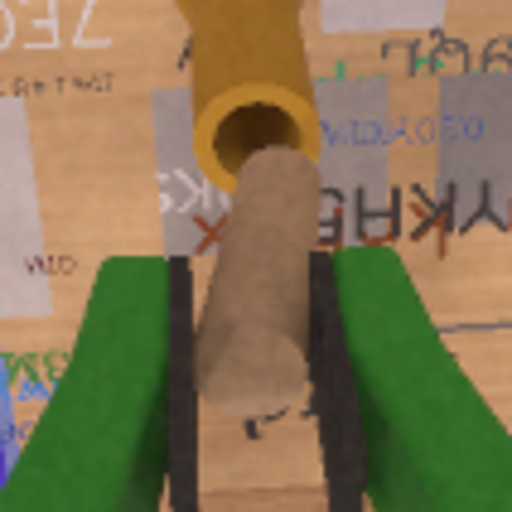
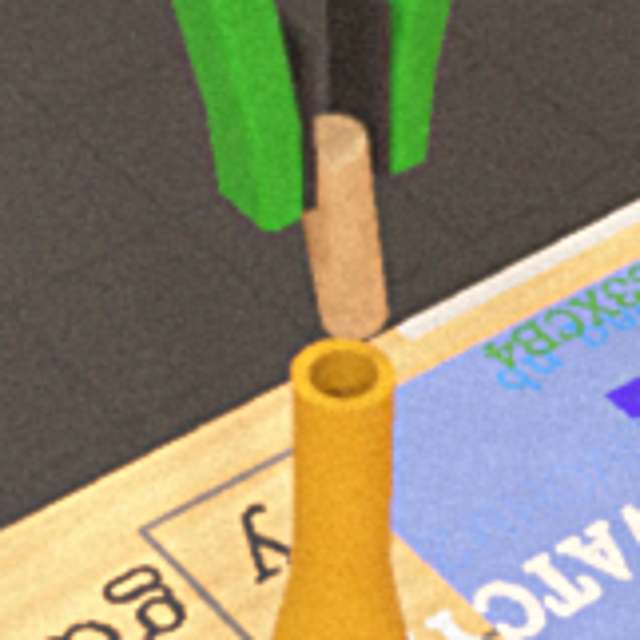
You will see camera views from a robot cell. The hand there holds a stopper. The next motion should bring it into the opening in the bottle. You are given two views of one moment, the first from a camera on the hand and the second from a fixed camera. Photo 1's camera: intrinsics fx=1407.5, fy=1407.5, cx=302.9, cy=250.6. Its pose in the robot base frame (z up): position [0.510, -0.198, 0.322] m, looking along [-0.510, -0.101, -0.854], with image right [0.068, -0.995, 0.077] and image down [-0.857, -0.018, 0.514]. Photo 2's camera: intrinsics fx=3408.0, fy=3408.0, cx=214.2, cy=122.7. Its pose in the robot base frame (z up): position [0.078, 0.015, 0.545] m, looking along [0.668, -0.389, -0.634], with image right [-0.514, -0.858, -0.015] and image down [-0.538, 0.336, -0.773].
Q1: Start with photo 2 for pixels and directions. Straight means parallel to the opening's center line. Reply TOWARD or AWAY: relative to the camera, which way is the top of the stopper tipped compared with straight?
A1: TOWARD
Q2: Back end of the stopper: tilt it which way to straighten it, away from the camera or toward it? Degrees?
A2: Away from the camera, 5°
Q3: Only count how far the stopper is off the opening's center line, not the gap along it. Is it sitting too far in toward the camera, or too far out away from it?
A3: Too far out away from it
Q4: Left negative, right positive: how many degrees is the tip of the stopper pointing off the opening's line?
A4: 7°
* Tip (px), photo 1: [279, 184]
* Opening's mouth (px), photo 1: [257, 142]
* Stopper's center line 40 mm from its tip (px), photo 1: [248, 368]
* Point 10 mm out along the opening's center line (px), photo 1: [261, 177]
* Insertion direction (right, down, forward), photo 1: [-0.08, -0.51, 0.85]
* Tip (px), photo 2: [354, 315]
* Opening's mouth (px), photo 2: [343, 374]
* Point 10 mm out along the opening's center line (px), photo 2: [344, 330]
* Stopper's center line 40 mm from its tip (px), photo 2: [327, 144]
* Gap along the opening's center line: 12.1 mm
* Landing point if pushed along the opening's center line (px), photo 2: [353, 368]
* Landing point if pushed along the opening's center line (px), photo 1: [273, 142]
